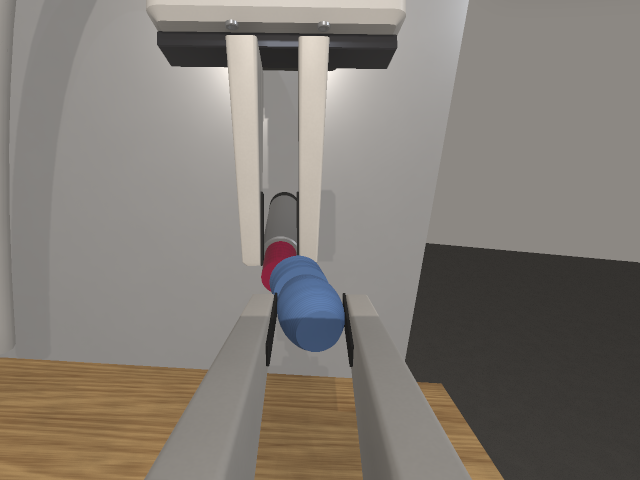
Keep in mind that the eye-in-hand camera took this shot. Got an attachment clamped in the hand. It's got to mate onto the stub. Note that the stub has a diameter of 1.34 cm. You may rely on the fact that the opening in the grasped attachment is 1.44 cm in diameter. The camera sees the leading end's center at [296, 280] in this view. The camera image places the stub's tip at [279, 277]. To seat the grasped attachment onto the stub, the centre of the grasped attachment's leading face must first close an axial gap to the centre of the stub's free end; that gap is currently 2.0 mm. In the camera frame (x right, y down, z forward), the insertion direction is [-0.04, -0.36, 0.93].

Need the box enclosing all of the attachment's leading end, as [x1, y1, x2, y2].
[269, 255, 322, 304]

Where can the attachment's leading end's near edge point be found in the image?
[297, 255]

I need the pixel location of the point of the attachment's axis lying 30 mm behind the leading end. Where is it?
[315, 323]

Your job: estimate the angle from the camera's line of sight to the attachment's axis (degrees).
28°

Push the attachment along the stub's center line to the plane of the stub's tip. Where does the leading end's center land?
[296, 277]

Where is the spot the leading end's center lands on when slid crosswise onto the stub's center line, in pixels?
[279, 279]

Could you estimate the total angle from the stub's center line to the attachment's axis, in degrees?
11°
